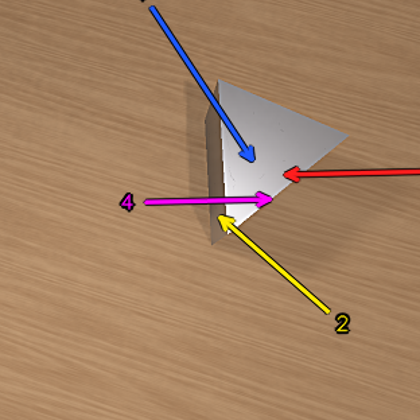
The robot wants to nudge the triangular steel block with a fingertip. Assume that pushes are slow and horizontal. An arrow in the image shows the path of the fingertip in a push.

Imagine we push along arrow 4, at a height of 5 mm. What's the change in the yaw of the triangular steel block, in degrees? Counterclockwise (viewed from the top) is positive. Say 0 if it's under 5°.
62
